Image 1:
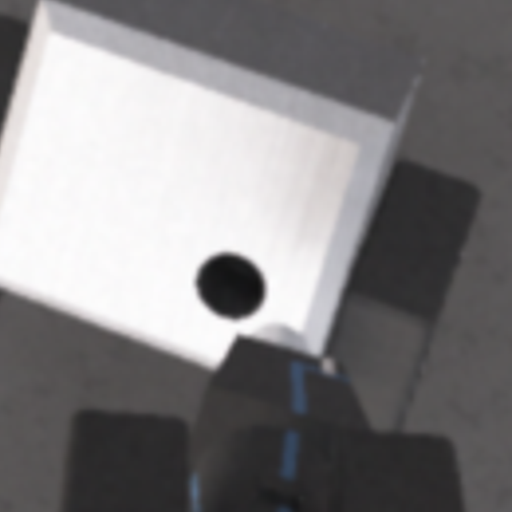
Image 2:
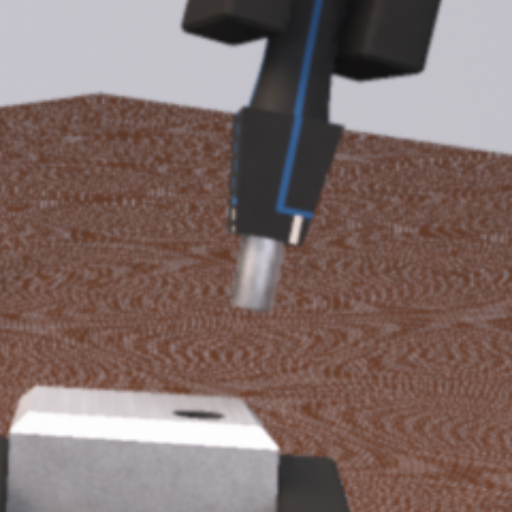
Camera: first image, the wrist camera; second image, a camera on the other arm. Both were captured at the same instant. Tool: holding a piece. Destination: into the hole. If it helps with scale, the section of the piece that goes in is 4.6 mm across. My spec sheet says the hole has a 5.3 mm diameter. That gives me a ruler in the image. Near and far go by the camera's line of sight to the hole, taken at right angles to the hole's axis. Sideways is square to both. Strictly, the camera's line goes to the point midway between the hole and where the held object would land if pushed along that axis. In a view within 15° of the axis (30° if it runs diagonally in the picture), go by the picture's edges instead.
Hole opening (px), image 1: (230, 286)
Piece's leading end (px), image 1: (276, 350)
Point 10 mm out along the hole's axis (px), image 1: (200, 342)
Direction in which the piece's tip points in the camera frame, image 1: [0.16, -0.24, 0.96]
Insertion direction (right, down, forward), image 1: [0.32, -0.25, 0.92]
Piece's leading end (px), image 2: (250, 309)
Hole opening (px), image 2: (198, 414)
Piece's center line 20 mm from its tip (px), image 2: (284, 132)
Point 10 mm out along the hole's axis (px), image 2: (202, 322)
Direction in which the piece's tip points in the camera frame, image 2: [-0.21, 0.98, -0.08]
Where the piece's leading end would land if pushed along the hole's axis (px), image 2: (246, 414)
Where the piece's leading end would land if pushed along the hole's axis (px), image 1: (308, 284)
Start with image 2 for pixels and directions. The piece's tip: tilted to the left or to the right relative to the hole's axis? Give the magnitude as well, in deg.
9° left
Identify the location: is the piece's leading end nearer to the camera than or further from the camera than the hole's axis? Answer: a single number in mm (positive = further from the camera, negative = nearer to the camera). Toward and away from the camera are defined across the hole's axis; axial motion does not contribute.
3
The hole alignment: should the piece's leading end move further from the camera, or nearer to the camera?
Nearer
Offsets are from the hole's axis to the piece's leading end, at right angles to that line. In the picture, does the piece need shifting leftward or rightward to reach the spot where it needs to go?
It needs shifting leftward.
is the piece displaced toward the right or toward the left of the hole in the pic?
toward the right
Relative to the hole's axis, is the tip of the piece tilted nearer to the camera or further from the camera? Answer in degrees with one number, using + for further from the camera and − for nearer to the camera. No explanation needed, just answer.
-4
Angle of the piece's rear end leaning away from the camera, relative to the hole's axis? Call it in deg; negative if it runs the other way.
4
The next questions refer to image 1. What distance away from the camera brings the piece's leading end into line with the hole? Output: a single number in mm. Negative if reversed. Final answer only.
3
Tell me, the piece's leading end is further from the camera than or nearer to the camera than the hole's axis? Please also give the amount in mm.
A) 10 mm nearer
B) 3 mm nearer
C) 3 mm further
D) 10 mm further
B
